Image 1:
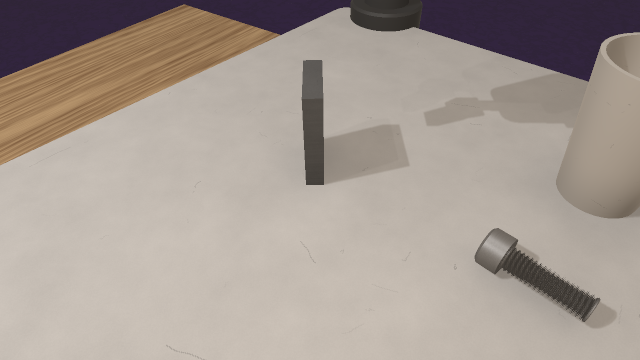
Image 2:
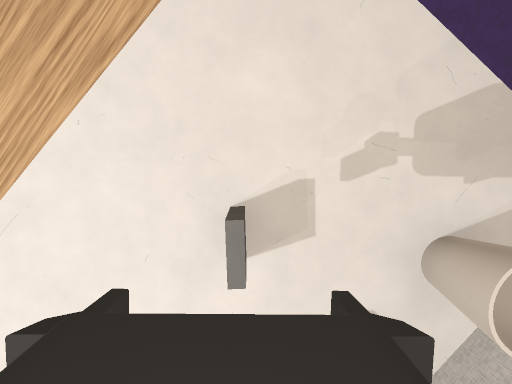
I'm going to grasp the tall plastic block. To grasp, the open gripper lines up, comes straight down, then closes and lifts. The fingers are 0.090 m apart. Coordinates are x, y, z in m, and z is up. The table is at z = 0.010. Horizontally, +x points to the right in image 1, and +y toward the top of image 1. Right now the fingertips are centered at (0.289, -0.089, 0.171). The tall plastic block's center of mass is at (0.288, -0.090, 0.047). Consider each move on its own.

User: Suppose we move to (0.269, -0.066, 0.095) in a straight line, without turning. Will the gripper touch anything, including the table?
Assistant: No.

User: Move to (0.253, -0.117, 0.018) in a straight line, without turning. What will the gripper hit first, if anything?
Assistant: The tall plastic block

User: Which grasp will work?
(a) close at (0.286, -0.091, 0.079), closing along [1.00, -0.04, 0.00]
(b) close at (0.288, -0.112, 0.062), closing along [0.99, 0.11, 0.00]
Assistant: (b)

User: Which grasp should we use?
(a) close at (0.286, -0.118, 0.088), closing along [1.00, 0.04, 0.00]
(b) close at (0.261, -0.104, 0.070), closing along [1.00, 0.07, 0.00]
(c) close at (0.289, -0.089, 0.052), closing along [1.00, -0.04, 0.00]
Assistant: (c)

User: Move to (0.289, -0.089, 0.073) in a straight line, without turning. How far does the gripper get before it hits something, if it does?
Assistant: All the way

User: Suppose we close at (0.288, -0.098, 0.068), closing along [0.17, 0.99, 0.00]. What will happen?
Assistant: It's held firmly, and lifts cleanly.

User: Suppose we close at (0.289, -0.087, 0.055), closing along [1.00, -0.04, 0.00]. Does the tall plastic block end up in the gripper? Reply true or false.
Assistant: true

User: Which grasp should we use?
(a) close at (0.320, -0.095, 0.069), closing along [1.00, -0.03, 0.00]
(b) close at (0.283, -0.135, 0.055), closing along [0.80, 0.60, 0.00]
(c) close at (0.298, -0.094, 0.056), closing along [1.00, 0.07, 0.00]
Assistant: (c)

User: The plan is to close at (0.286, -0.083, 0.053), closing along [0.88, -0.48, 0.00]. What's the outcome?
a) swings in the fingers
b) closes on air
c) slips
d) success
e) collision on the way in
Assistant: d

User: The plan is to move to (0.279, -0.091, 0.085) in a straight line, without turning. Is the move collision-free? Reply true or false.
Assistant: true
